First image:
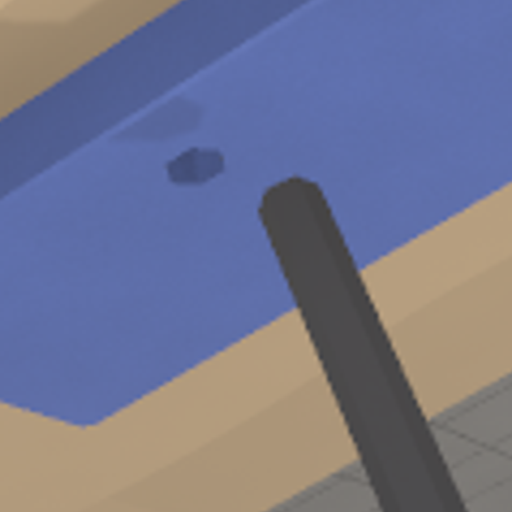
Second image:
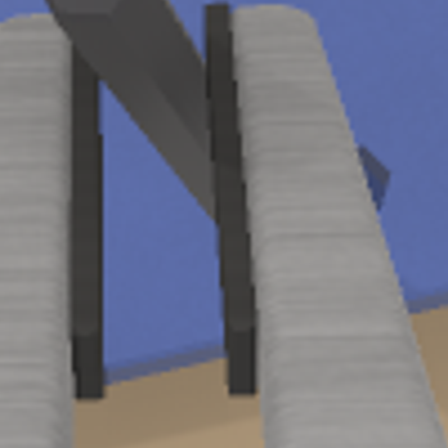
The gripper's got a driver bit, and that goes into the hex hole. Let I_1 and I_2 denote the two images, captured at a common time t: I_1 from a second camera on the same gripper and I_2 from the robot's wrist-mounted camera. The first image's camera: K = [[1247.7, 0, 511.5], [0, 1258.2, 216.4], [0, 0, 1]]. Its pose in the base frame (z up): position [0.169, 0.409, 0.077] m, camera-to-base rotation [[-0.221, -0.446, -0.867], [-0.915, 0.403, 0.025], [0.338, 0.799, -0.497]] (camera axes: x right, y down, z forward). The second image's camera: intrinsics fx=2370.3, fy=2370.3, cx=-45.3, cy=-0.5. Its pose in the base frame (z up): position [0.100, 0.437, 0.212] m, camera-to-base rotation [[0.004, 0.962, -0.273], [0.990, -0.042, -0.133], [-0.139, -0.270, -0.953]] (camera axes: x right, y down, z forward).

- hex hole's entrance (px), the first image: (196, 167)
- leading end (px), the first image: (287, 195)
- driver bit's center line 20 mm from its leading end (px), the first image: (353, 347)
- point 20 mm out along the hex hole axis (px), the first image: (236, 315)
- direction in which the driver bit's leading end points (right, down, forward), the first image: [-0.42, -0.75, 0.51]
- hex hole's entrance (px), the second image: (353, 181)
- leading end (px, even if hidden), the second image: (245, 202)
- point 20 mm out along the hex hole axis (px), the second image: (358, 136)
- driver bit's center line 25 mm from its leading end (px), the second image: (209, 149)
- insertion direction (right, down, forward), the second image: [0.14, 0.27, 0.95]
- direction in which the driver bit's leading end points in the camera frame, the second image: [0.23, 0.25, 0.94]
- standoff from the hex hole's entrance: 11.4 mm
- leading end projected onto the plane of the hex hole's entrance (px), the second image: (248, 225)
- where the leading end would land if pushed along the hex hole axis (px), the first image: (261, 113)

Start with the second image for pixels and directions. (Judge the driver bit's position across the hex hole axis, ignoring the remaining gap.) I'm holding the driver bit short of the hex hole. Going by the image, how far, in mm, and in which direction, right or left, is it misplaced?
9.9 mm, left

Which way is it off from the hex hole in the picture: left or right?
Left

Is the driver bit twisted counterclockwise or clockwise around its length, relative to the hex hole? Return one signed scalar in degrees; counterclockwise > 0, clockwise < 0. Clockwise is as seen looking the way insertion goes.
-19

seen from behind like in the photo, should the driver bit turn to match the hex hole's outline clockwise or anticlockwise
anticlockwise

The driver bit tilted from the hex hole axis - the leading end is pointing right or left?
right

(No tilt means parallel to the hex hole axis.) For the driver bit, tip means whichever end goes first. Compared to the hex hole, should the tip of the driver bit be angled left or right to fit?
Left.

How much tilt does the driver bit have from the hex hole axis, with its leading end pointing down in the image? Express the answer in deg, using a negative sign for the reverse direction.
-1

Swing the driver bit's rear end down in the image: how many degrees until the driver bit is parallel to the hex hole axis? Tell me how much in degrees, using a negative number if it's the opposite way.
-1

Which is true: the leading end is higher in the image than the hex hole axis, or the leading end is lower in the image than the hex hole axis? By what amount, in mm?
3.9 mm lower

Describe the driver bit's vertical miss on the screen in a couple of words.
Too far down

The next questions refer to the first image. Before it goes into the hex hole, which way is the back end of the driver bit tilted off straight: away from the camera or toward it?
The back end is tilted 2° toward the camera.

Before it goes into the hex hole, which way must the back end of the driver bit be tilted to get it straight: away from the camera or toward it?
The back end must be tilted 2° away from the camera.
